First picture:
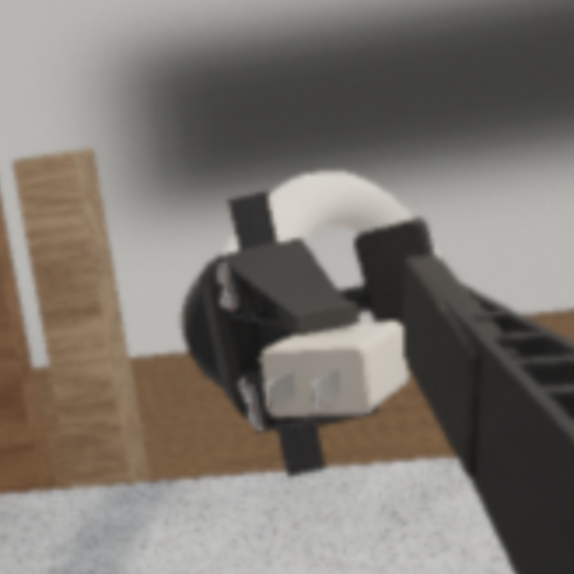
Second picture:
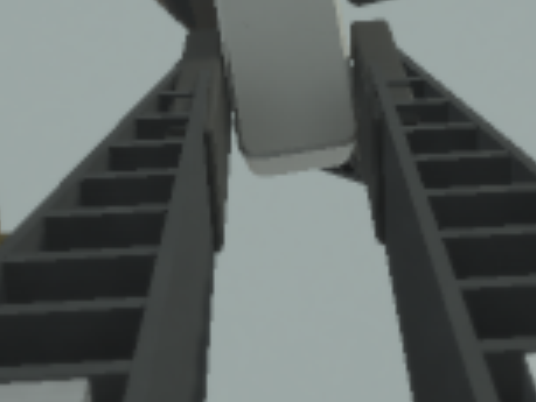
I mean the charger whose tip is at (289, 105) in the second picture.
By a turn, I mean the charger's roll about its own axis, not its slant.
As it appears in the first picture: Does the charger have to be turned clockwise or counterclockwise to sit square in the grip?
Counterclockwise

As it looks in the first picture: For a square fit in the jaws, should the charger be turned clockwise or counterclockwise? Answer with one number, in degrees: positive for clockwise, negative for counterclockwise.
-6

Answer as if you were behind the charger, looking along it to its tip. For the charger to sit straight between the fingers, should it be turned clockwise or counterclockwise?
Clockwise

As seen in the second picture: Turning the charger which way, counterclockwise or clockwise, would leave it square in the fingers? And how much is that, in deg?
6 degrees clockwise
